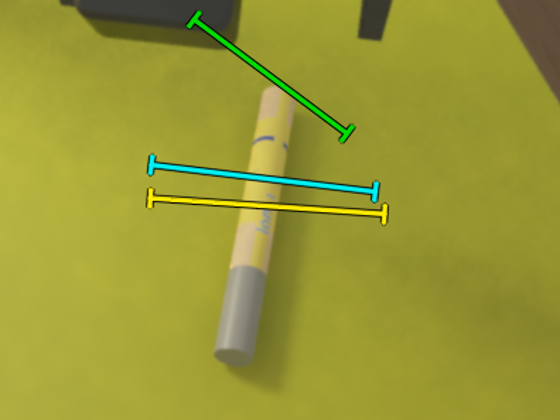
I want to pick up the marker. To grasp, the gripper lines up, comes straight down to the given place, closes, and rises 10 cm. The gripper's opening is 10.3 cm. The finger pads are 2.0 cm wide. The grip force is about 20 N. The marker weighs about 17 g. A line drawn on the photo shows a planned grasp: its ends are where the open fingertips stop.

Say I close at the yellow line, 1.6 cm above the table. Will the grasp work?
No
